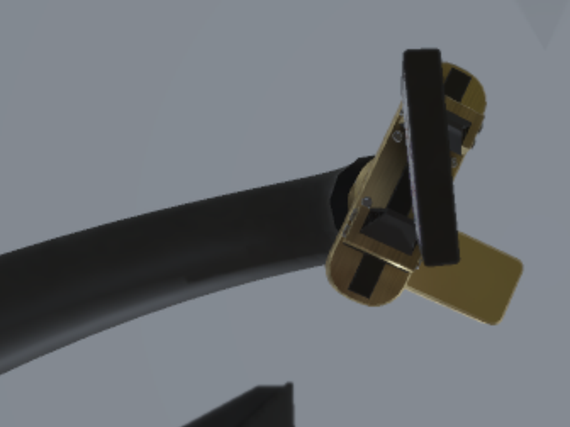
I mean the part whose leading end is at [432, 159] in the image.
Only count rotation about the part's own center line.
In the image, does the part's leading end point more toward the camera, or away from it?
Toward

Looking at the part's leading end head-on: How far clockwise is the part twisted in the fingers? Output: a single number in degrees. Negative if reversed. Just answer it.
-30

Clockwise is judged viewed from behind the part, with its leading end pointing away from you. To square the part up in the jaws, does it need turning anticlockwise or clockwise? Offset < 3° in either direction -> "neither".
Anticlockwise

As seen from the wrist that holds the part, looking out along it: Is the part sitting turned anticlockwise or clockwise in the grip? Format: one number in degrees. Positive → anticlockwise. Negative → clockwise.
-30
